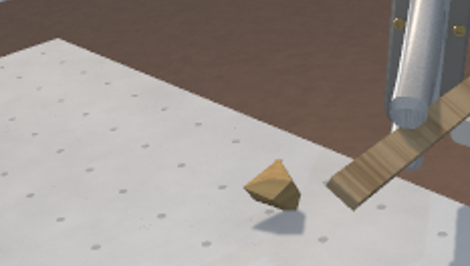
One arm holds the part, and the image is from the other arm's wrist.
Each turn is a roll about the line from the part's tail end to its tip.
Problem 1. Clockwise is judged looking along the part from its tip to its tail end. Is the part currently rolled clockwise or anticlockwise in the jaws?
clockwise
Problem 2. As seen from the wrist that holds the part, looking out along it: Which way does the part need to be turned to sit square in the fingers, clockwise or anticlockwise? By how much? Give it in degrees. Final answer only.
26.4 degrees clockwise
